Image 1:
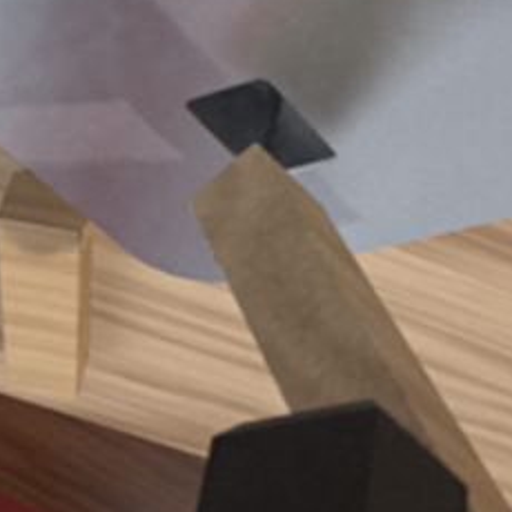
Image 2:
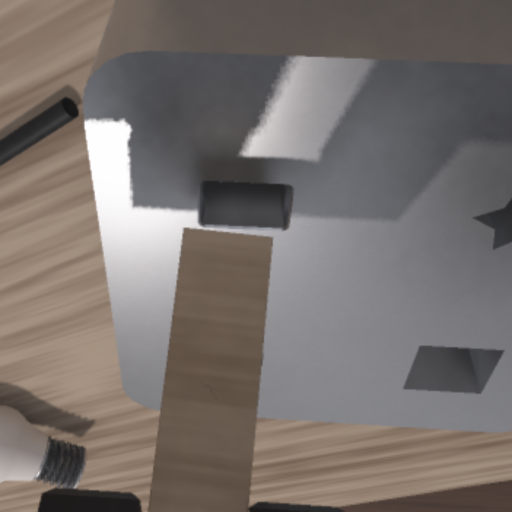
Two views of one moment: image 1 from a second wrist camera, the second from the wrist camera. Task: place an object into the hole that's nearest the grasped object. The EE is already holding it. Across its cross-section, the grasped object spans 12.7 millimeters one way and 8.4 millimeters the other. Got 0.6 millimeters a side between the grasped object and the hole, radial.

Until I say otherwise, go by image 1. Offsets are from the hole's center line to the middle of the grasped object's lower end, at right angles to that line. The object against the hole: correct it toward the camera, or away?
toward the camera
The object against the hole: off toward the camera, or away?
away
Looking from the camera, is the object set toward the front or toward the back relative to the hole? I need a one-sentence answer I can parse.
It is set toward the back.
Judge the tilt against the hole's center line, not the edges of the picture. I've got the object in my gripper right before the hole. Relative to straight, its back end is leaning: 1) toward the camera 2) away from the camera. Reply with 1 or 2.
1
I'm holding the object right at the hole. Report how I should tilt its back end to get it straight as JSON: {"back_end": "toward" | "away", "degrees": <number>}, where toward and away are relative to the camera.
{"back_end": "away", "degrees": 21}
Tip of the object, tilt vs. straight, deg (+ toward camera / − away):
-21°
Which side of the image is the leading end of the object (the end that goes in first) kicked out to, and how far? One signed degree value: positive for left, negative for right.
28°
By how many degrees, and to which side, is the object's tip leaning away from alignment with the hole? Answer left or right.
28 degrees, left
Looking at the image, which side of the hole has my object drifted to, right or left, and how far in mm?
Right, 1.0 mm
